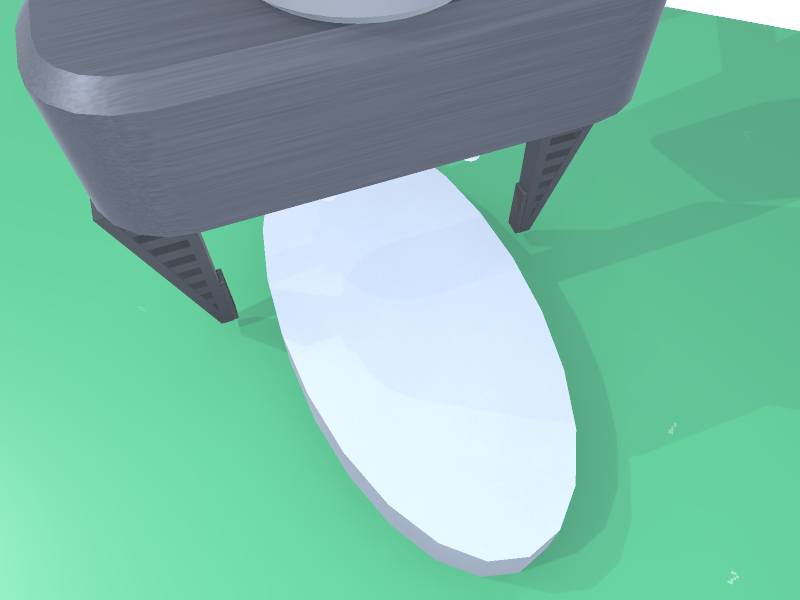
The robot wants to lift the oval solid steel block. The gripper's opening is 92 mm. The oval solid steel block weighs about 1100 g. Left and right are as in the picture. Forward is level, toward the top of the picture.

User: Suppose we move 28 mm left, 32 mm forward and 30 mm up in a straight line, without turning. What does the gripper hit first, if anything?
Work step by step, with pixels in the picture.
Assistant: Path of the gripper's tip: (380, 268) to (287, 126)
Height above the table: 5 mm to 35 mm
Nothing is in the way.
Answer: Nothing
